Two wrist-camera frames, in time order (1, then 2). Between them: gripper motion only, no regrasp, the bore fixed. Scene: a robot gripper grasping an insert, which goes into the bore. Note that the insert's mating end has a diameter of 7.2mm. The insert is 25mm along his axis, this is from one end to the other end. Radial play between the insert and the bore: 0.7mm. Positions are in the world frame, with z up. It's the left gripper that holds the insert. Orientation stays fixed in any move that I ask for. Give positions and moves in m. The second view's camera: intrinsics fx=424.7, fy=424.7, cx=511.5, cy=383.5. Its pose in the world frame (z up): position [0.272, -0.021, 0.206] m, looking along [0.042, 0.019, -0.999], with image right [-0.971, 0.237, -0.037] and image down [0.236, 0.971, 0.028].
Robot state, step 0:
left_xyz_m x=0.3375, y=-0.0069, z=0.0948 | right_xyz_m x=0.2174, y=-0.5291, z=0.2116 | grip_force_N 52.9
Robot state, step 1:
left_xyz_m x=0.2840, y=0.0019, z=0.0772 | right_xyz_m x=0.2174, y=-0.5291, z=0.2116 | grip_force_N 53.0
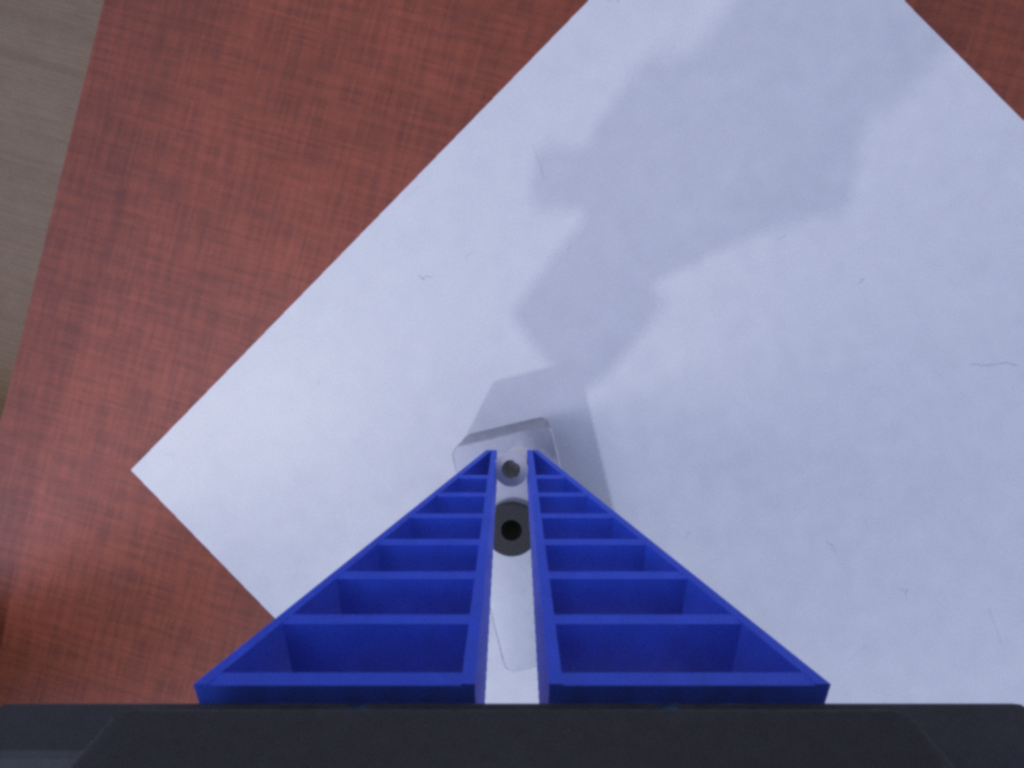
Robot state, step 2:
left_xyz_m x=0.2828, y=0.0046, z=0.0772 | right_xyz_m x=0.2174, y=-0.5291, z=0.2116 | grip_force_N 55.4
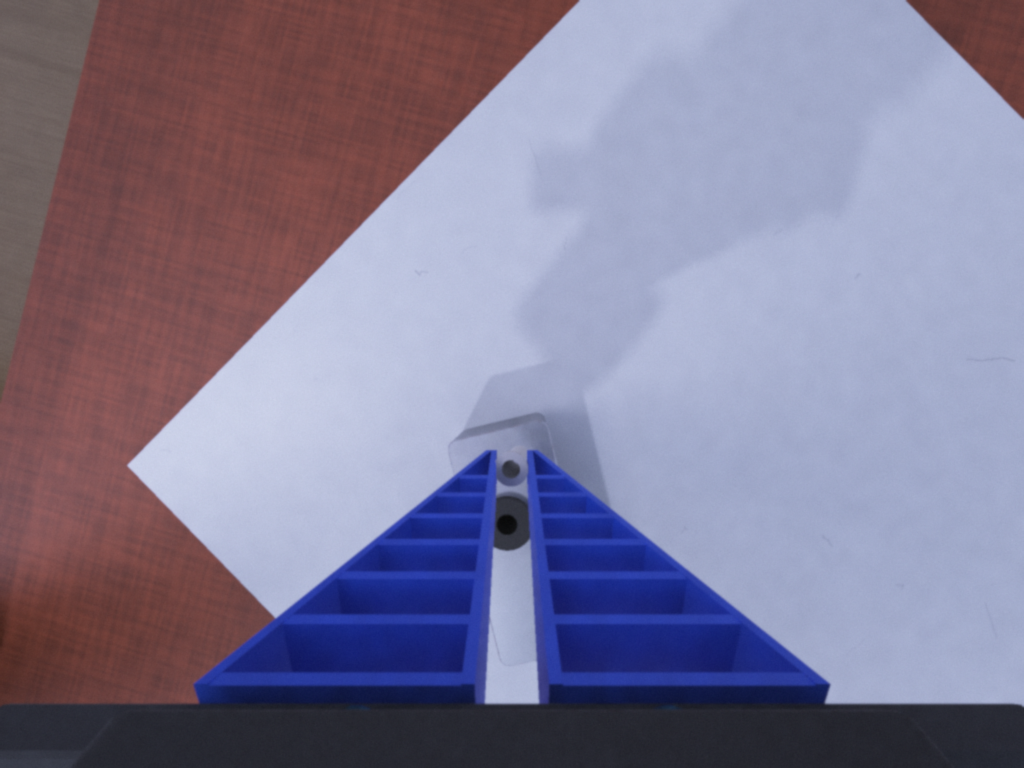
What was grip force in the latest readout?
55.4 N
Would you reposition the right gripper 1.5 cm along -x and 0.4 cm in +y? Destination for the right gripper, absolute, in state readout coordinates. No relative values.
x=0.2024, y=-0.5251, z=0.2116
